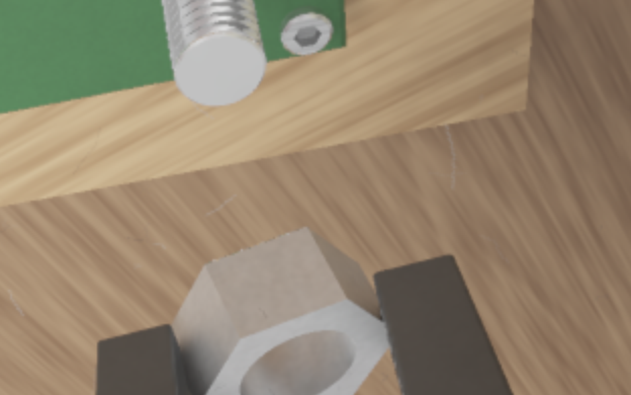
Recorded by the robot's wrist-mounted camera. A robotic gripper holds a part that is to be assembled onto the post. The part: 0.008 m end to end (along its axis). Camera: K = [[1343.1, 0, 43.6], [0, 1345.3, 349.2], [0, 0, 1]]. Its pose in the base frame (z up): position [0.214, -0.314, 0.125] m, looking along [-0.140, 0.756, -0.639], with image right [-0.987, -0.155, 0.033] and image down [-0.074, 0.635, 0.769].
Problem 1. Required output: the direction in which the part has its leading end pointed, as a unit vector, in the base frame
[0.26, -0.01, -0.97]
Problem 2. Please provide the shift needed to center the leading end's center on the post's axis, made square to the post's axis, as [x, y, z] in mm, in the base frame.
[-0.1, 0.0, 0.0]
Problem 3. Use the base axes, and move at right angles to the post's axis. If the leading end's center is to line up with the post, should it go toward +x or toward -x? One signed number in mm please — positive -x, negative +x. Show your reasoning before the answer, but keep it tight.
Move to the right ≈ 0.1 mm, along [-0.92, -0.39, 0.00]
Move away from the viewer ≈ 0.0 mm, along [-0.39, 0.92, 0.00]
x: 0.1 × -0.92 + 0.0 × -0.39 = -0.1 mm
Answer: +0.1
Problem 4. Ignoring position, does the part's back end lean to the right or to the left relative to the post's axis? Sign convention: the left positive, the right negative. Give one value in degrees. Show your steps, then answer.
Leading end at (260, 297)
10 mm back along its center line: (305, 384)
If it were straight, that would be at (276, 384)
The difference has a component of 28.1 px to the right
At about 11.93 px/mm, that's 28.1 / 11.93 = 2.4 mm
Its back end leans asin(2.4 / 10) = 14° that way, so its leading end points to the left
Answer: -14
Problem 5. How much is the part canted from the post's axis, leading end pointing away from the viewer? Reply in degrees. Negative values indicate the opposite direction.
-6
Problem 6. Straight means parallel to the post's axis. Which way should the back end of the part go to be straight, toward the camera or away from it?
Toward the camera, by 6°.
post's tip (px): (220, 72)
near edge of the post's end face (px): (213, 35)
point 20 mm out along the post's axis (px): (245, 206)
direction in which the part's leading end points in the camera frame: [-0.29, -0.77, 0.57]
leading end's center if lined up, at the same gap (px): (261, 296)
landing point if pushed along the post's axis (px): (219, 72)
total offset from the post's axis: 0.1 mm
